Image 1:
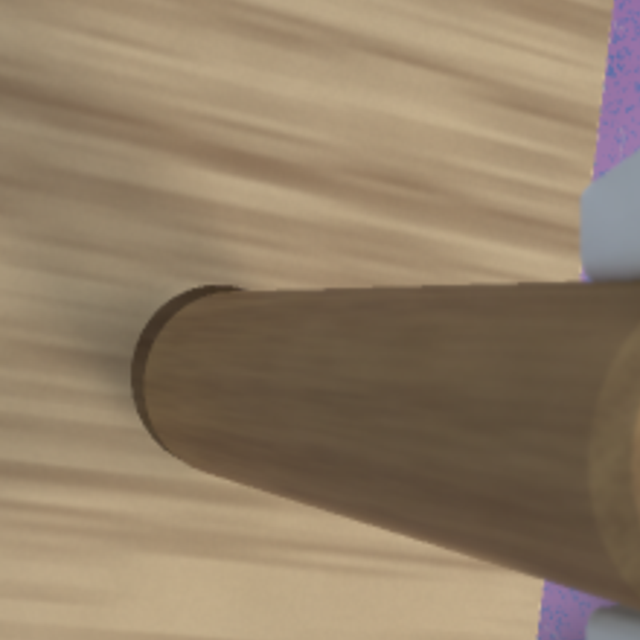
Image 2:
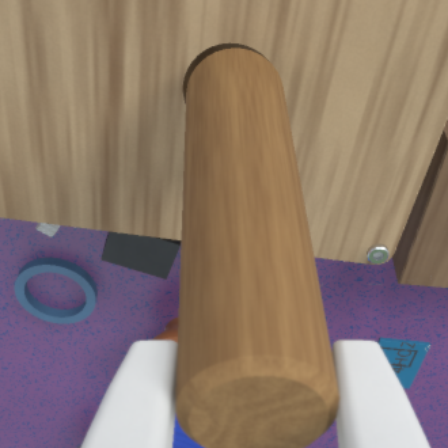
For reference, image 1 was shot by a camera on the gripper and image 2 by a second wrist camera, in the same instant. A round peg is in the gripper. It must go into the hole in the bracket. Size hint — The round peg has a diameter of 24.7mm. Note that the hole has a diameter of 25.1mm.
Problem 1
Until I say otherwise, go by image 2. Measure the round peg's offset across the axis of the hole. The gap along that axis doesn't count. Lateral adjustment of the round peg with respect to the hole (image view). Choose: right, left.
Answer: Left
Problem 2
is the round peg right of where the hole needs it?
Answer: yes
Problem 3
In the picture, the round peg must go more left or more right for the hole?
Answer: More left
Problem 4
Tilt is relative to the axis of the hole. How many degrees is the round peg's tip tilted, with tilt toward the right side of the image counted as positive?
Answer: -3.1°
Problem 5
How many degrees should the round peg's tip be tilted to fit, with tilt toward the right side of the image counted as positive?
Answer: 3.1°
